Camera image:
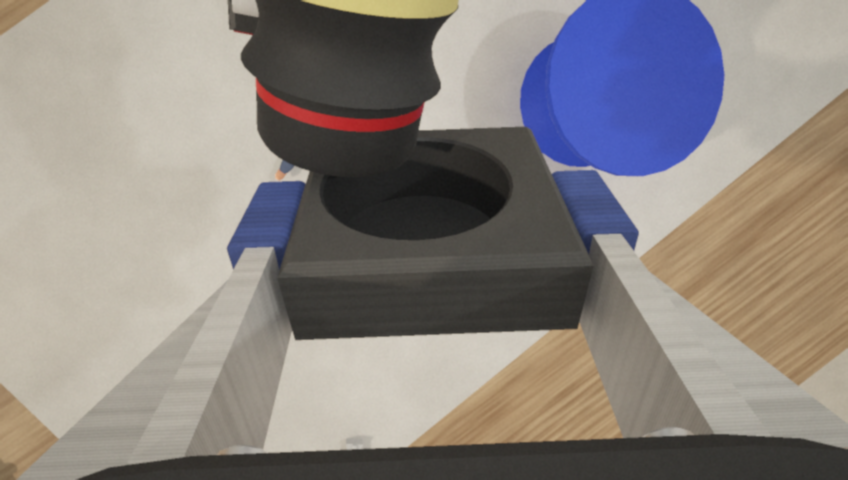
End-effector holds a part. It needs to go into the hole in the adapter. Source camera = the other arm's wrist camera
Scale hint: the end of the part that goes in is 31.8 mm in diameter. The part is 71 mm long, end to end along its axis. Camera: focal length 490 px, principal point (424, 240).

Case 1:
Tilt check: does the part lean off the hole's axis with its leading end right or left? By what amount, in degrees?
Left, 12°

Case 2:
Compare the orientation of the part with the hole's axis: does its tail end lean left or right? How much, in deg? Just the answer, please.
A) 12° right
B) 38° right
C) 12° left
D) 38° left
A
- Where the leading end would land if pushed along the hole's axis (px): (340, 152)
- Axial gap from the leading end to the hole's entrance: 3 mm
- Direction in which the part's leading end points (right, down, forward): [-0.19, 0.77, 0.61]

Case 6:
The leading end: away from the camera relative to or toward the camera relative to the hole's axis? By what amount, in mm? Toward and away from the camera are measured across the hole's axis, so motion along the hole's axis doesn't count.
Away, 14 mm

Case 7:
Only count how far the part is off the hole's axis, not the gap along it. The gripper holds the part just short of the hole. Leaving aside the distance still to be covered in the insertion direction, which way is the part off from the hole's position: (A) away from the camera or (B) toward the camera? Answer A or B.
A
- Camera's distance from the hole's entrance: 9.4 cm
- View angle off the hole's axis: 59°
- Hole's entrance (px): (416, 180)
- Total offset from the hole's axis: 20 mm
